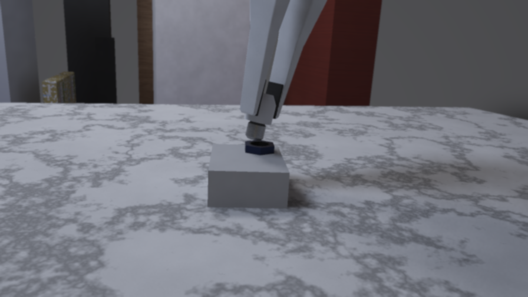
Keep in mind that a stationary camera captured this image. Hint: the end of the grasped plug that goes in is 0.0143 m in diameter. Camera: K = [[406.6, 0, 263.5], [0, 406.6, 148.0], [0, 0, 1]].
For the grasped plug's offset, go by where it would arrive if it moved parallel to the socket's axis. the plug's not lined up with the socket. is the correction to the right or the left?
to the right

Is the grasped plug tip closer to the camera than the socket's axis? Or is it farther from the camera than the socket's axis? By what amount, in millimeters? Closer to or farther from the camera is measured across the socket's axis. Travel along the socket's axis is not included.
Hard to tell from this view: probably between 7 mm closer and 7 mm farther. A closer look or another angle would help.

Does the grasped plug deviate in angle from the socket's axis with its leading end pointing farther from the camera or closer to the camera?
closer

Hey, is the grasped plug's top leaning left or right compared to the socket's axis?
right

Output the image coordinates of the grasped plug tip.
(253, 139)

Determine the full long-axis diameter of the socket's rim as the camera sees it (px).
19 px

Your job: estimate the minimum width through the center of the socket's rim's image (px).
4 px

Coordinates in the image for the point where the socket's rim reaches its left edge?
(250, 143)

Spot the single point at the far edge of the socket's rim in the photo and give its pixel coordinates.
(259, 141)

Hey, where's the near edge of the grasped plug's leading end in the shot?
(253, 140)

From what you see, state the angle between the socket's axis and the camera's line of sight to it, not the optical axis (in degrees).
76 degrees

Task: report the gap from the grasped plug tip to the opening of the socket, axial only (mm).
4 mm

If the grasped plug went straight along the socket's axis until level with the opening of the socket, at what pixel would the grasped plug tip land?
(253, 144)

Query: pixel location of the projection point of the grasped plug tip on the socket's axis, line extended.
(259, 138)
